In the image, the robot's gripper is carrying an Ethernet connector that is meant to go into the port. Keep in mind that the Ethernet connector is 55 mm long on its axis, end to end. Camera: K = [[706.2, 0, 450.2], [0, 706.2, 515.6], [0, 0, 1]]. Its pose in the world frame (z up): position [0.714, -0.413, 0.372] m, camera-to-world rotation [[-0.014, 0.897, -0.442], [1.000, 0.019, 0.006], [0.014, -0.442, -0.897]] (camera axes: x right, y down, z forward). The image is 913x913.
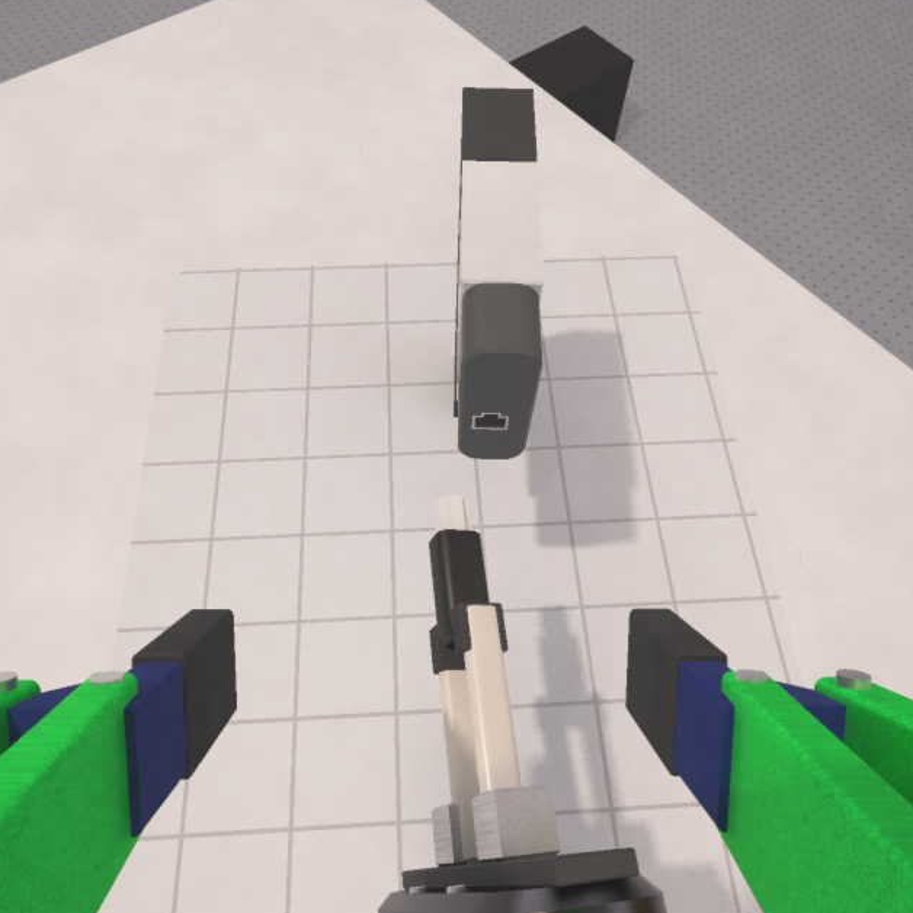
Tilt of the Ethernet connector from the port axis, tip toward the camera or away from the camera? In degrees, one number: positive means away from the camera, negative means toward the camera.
0
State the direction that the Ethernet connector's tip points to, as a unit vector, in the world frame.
[-0.99, -0.12, 0.00]
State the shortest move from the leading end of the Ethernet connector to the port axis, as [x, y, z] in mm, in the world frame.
[0.0, 15.5, -0.1]
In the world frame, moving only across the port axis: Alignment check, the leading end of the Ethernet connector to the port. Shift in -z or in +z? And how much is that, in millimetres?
0 mm
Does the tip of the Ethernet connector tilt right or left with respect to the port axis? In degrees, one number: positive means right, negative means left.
-7
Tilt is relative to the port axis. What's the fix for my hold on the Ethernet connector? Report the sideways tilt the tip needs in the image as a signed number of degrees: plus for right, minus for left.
7°
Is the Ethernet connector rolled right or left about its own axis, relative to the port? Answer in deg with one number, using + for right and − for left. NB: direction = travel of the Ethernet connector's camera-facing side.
19
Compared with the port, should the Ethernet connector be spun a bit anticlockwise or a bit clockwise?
anticlockwise
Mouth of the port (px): [490, 422]
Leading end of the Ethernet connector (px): [449, 501]
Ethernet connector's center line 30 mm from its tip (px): [458, 576]
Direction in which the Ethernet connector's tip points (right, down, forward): [-0.11, -0.89, 0.43]
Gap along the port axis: 36 mm
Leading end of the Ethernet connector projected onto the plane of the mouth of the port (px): [451, 421]
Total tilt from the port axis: 7°
